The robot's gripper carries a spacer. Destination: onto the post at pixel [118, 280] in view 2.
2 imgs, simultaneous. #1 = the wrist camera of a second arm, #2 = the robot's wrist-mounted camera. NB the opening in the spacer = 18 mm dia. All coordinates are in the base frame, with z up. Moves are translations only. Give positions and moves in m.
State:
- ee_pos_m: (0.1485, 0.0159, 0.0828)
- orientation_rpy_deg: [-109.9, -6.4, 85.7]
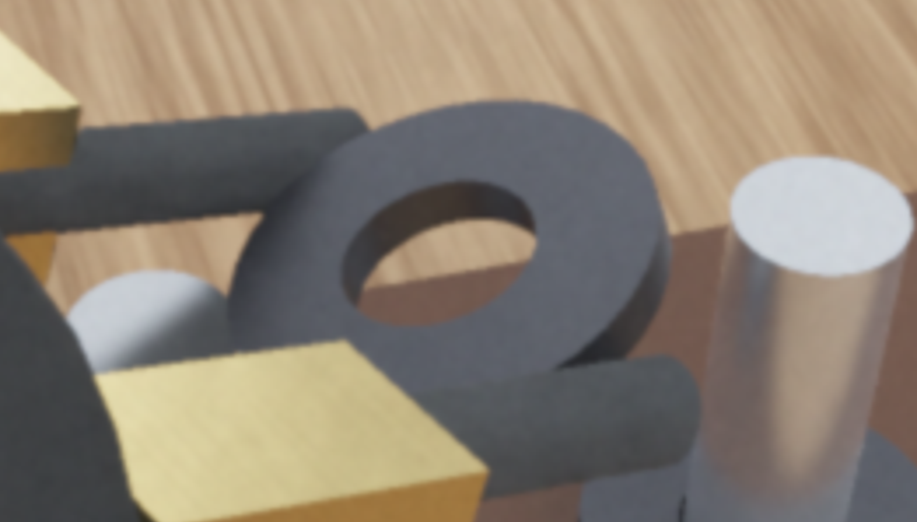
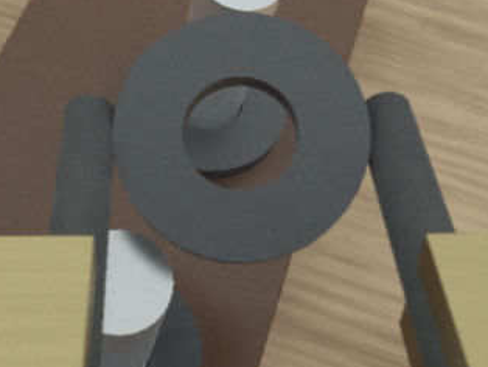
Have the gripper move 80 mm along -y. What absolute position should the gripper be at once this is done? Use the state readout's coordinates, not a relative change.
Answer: (0.1485, -0.0641, 0.0828)
